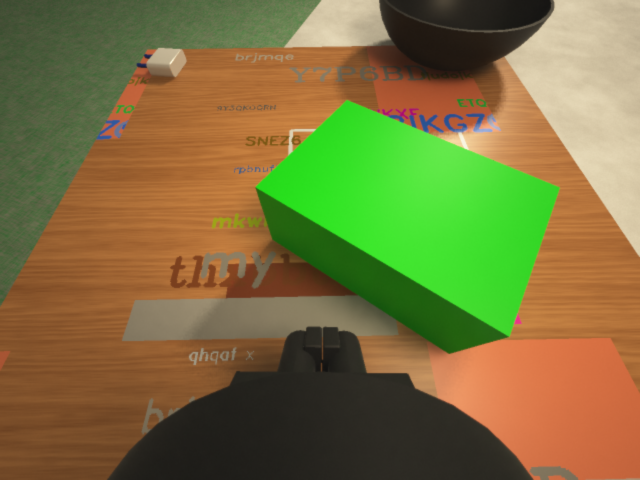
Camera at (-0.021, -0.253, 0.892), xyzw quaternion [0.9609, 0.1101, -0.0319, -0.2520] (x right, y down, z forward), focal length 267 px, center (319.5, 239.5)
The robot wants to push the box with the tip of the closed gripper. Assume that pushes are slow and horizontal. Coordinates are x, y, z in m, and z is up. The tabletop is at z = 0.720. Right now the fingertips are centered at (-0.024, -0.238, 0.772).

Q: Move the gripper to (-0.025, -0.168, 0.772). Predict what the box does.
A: It slides, and turns clockwise by about 10° (seen from above).

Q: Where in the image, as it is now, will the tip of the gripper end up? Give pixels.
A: (349, 214)

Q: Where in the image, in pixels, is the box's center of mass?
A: (394, 217)

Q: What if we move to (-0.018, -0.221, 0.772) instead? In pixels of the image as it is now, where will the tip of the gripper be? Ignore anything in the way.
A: (344, 313)

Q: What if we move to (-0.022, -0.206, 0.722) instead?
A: (336, 308)

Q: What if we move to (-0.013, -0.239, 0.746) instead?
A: (342, 363)

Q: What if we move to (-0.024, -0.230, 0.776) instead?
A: (326, 327)
